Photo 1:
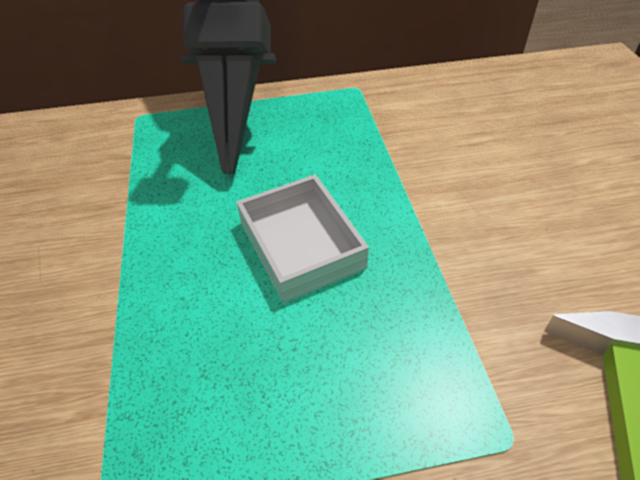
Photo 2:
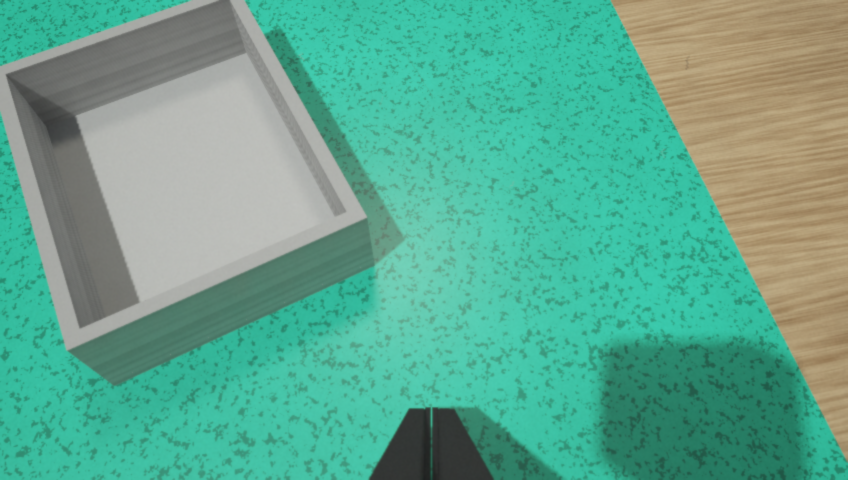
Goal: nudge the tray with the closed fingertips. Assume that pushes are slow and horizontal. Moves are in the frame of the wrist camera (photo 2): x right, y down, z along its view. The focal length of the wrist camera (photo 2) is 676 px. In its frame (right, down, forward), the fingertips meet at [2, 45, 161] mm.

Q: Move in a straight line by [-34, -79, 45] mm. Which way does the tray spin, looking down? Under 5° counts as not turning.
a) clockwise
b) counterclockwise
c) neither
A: b
